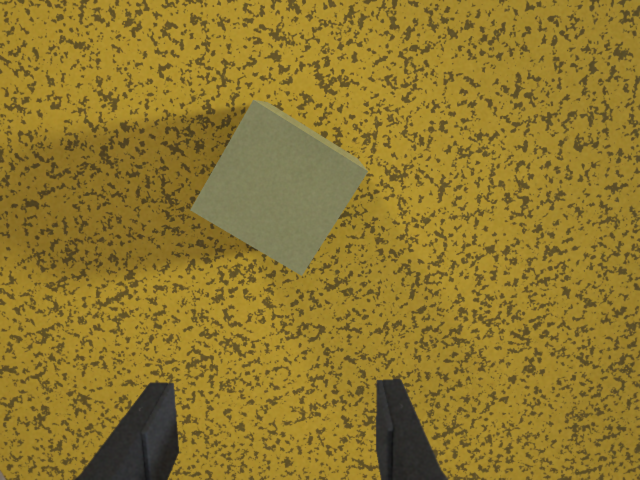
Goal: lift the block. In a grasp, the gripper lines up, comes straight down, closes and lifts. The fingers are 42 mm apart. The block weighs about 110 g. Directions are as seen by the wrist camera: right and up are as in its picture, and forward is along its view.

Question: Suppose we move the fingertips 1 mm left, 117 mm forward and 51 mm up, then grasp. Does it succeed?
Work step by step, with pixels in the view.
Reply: Open fingertips: [244, 207] and [345, 206]
Their height above the table: 26 mm
Way in: a finger hits the block at [234, 235].
Answer: No.

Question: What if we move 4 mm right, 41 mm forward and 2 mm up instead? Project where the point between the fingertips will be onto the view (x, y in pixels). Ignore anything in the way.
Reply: [301, 362]

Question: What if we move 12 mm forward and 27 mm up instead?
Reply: [280, 283]

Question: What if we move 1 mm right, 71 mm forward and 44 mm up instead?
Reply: [294, 219]

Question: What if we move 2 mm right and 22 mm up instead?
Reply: [286, 312]
